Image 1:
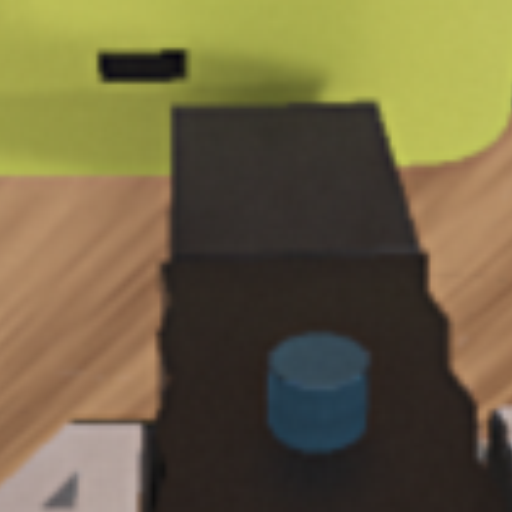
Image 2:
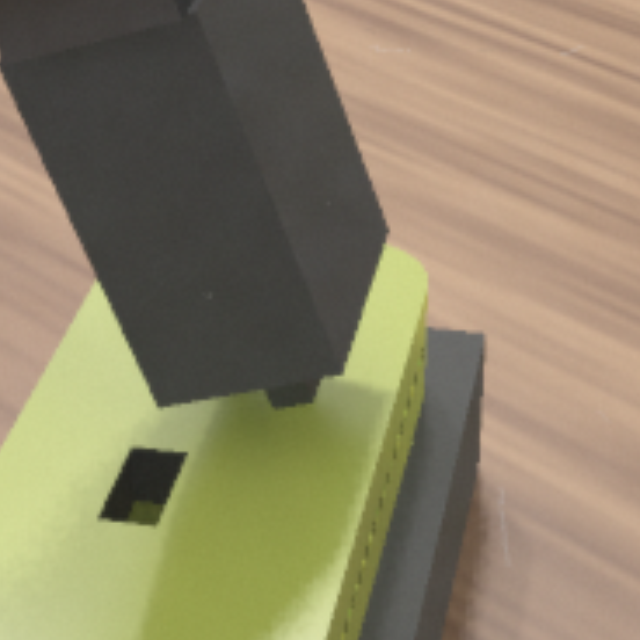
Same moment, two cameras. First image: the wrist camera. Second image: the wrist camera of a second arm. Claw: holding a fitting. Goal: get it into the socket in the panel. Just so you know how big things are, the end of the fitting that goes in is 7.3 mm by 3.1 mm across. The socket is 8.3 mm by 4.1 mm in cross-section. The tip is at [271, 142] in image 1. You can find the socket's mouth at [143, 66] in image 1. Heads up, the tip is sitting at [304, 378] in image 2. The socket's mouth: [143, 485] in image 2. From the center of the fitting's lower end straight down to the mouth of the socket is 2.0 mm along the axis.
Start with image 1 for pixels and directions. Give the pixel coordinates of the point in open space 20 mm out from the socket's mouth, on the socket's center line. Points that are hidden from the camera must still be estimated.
[143, 227]
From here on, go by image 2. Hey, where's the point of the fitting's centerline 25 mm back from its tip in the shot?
[175, 70]
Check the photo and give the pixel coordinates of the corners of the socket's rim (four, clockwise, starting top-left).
[131, 446], [188, 453], [156, 526], [96, 519]
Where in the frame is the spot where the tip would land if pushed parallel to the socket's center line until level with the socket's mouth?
[304, 401]
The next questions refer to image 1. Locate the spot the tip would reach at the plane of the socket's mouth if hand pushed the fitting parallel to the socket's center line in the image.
[269, 127]
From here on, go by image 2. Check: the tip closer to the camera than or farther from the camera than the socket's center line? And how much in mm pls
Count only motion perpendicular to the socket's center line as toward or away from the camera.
farther, 9 mm
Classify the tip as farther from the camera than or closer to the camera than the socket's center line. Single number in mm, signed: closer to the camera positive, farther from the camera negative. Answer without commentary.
-9
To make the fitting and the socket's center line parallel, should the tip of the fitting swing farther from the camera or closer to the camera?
farther
